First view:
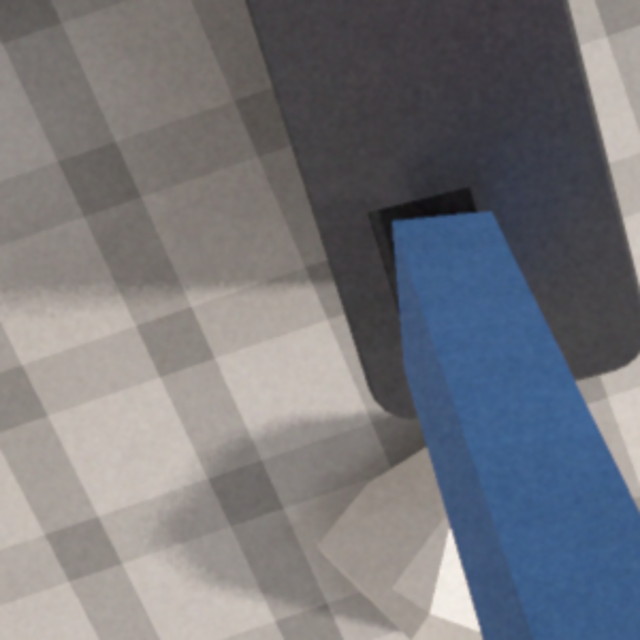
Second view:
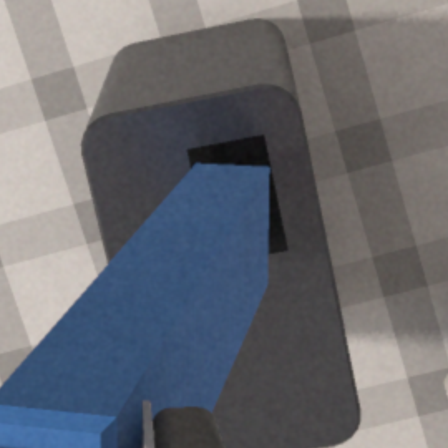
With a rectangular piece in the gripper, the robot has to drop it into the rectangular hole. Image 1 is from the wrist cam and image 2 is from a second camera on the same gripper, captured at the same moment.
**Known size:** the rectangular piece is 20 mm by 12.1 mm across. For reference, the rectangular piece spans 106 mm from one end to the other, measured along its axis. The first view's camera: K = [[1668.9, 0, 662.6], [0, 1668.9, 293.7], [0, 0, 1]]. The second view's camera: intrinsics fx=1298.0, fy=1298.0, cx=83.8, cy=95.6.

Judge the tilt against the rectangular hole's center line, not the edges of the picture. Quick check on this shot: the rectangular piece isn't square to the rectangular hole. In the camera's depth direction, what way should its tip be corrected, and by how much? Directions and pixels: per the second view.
Toward the camera, 4.7°

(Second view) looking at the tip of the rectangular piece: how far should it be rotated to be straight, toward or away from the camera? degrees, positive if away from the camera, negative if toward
-4.7°

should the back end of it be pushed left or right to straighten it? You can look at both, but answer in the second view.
right

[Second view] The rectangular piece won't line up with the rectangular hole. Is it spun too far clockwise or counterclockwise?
It's spun 11.7° too far clockwise.

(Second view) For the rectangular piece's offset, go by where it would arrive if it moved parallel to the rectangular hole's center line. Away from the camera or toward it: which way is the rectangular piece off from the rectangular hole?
away

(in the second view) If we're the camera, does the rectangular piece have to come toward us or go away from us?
toward us

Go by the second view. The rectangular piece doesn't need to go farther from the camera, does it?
No, it doesn't.

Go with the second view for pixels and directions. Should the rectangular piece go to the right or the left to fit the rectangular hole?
It should go to the right.

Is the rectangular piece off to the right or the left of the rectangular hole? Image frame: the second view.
It's off to the left.
